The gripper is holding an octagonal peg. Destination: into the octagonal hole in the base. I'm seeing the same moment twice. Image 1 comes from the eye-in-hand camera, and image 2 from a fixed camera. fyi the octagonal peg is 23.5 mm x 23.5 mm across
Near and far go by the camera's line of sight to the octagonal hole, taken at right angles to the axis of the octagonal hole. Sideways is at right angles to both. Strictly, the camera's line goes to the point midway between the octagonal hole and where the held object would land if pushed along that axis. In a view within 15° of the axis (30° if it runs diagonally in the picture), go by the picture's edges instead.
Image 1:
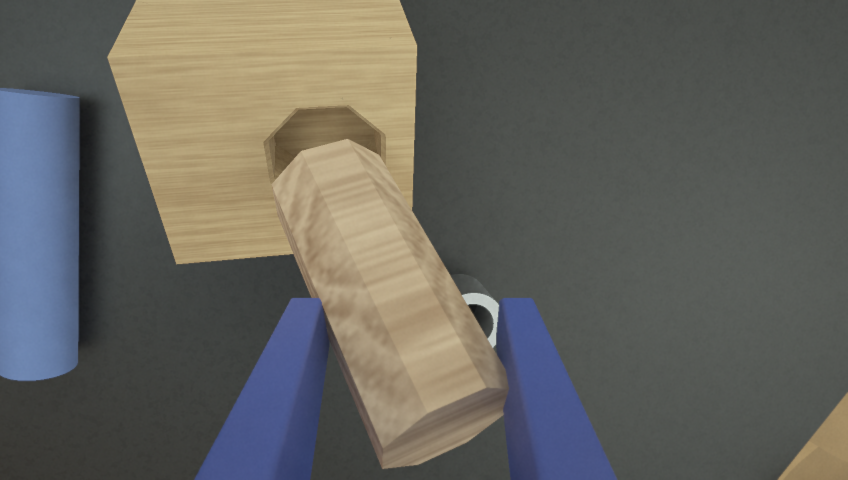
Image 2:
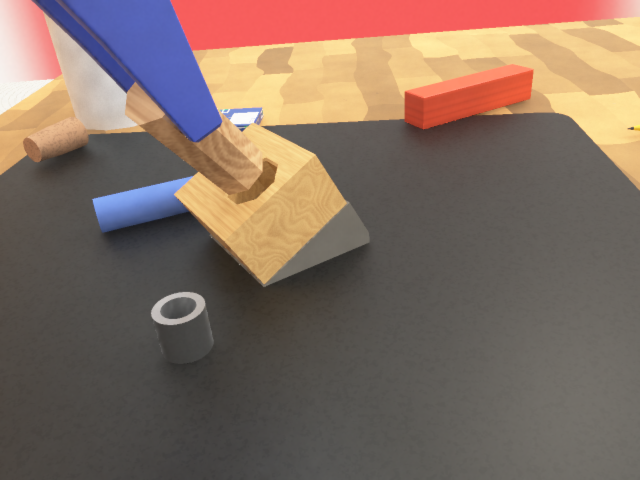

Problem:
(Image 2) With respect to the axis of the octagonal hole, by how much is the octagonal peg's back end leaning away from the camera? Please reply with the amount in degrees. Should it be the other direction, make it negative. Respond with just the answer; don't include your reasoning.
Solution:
-18

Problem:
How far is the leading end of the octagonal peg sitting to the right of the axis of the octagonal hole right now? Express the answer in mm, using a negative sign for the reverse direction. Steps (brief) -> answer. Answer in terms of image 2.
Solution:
Tip at (238, 168), octagonal hole at (250, 180)
Gap along the axis ≈ 8.6 mm
Pushed straight in, it lands at (249, 182)
Its miss has a component of 2.1 px to the left
Scale that way ≈ 2.24 px/mm
Offset = 2.1 / 2.24 = 0.9 mm
Answer: -0.9
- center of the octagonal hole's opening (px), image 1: (327, 159)
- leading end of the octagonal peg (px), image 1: (328, 185)
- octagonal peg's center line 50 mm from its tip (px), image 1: (428, 386)
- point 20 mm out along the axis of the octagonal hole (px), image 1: (332, 215)
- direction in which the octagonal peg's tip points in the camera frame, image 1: [-0.43, -0.73, 0.54]
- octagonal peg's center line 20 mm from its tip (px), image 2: (213, 146)
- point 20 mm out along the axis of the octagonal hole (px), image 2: (225, 148)
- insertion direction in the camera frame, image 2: [0.45, 0.61, 0.65]
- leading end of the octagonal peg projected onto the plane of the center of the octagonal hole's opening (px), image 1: (326, 162)

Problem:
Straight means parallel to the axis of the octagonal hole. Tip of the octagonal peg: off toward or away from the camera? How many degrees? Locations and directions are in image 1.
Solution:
Toward, 10°

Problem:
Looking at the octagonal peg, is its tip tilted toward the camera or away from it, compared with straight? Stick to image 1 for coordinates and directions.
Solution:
toward

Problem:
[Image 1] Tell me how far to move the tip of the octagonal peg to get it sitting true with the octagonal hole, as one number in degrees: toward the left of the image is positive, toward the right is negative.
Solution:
-16°

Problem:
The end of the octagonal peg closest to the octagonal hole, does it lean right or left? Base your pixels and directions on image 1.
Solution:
It leans left.
